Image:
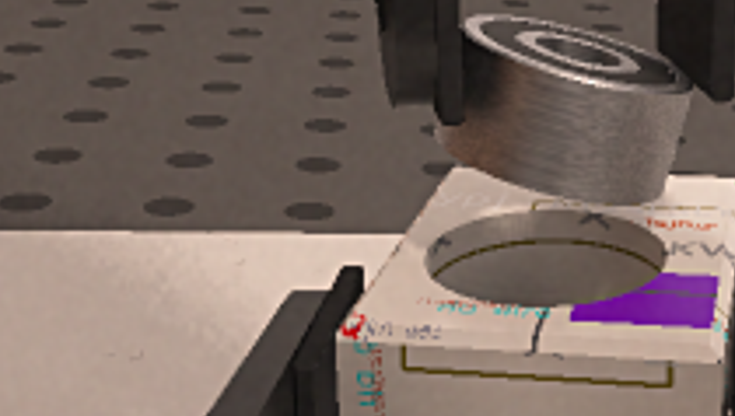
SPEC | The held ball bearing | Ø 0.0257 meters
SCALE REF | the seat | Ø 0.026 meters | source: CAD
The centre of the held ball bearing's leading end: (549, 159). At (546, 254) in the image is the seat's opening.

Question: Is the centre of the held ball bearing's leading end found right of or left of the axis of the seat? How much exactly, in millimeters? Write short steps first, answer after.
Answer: Leading end at (549, 159), seat at (546, 254)
Gap along the axis ≈ 8.8 mm
Pushed straight in, it lands at (551, 234)
Its miss has a component of 5.7 px right
Scale that way ≈ 9.21 px/mm
Offset = 5.7 / 9.21 = 0.6 mm
Final answer: 0.6 mm right
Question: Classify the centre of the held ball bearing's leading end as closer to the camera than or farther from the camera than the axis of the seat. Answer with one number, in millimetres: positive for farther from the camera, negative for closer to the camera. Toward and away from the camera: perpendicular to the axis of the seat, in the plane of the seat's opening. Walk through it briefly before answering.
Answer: Leading end at (549, 159), seat at (546, 254)
Gap along the axis ≈ 8.8 mm
Pushed straight in, it lands at (551, 234)
Its miss has a component of 20.1 px farther from the camera
Scale that way ≈ 3.61 px/mm
Offset = 20.1 / 3.61 = 5.6 mm
Final answer: +5.6
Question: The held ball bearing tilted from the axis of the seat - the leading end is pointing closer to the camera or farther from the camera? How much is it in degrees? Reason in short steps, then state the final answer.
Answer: If it were straight, the held ball bearing would be seen about 70° from end-on
It's seen about 74° from end-on
Its tail end leans 74 - 70 = 4° farther from the camera, so its leading end points closer to the camera
Final answer: 4° closer
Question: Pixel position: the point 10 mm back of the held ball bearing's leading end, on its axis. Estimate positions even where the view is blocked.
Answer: (573, 72)
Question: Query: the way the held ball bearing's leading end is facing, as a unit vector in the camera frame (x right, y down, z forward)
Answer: [-0.26, 0.94, 0.22]
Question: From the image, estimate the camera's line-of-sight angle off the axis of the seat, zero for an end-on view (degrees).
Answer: 67
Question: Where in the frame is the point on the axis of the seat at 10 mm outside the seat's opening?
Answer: (544, 166)
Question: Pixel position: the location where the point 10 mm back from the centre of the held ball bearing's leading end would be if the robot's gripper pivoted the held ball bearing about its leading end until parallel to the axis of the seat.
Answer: (547, 71)
